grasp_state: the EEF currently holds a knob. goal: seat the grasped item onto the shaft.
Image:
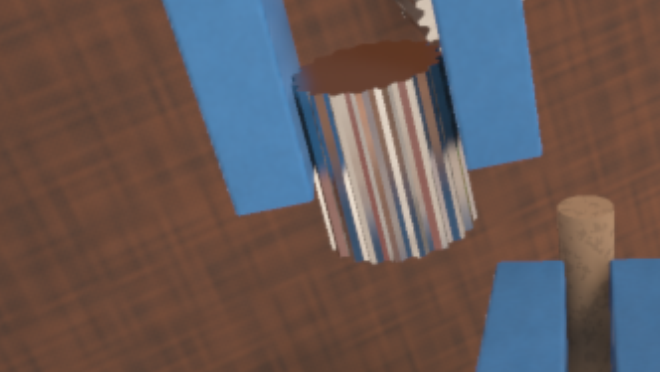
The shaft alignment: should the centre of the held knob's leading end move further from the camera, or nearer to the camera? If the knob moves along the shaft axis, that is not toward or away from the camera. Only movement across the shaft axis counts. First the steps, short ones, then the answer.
Leading end at (404,230), shaft at (585,206)
Gap along the axis ≈ 2.2 mm
Pushed straight on, it lands at (406,250)
Its miss has a component of 36.4 px nearer to the camera
Scale that way ≈ 4.23 px/mm
Offset = 36.4 / 4.23 = 8.6 mm
Final answer: Further
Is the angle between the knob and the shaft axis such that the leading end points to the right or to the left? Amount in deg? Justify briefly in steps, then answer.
Leading end at (404,230)
10 mm back along its center line: (381,132)
If it were straight, that would be at (396,131)
The difference has a component of 15.2 px to the left
At about 10.93 px/mm, that's 15.2 / 10.93 = 1.4 mm
Its back end leans asin(1.4 / 10) = 8° that way, so its leading end points to the right
Final answer: 8° right
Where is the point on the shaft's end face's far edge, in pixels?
(583,195)
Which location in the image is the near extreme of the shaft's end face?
(587,218)
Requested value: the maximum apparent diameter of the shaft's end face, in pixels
56
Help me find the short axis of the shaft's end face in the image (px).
23
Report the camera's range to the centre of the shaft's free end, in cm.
17.2 cm
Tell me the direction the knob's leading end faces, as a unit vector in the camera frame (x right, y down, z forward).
[0.14, 0.86, 0.50]
